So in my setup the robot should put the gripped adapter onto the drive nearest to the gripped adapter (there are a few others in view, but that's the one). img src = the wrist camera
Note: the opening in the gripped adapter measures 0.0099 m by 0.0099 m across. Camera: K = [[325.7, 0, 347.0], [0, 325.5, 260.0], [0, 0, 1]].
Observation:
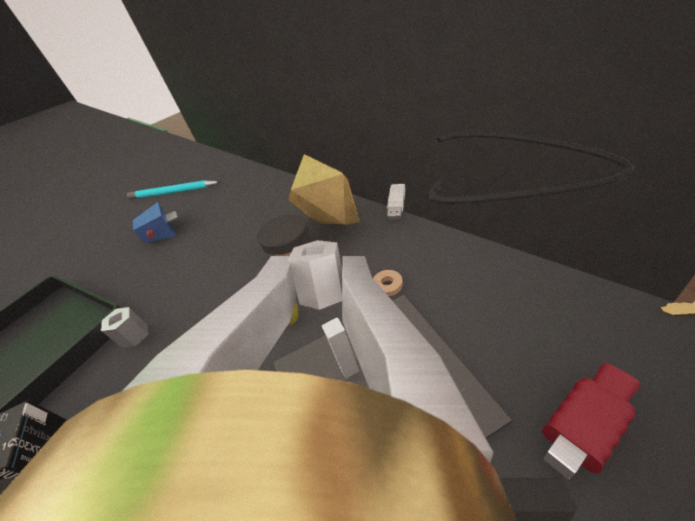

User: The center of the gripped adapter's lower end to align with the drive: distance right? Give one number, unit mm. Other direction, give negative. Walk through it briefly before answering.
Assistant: Leading end at (322, 296), drive at (332, 327)
Gap along the axis ≈ 25.9 mm
Pushed straight on, it lands at (335, 328)
Its miss has a component of 2.0 px right
Scale that way ≈ 1.92 px/mm
Offset = 2.0 / 1.92 = 1.0 mm
Answer: -1.0
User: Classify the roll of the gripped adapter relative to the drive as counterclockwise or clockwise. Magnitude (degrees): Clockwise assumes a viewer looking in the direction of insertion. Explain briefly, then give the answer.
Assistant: Across its leading end, its midline runs from (302, 298) to (344, 294)
Matched to the drive, that would run from (302, 303) to (342, 289)
So it's rolled about 26° clockwise
Answer: clockwise, 26°
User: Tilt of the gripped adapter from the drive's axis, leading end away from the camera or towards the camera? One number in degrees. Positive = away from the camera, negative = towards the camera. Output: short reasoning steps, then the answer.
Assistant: If it were straight, the gripped adapter would be seen about 43° from end-on
It's seen about 60° from end-on
Its tail end leans 60 - 43 = 17° away from the camera, so its leading end points towards the camera
Answer: -17
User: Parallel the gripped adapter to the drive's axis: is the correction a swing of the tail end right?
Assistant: no
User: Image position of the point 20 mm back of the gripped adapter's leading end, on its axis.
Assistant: (315, 257)
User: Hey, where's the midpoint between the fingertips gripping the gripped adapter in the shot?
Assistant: (318, 277)
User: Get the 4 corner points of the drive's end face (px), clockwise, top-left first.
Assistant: (321, 325), (337, 317), (344, 329), (328, 338)
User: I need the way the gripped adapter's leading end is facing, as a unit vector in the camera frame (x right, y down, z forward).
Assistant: [0.15, 0.90, 0.41]
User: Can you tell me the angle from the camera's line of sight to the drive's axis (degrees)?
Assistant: 38°
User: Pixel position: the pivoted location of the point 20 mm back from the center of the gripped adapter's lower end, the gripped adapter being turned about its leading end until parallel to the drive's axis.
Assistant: (311, 266)
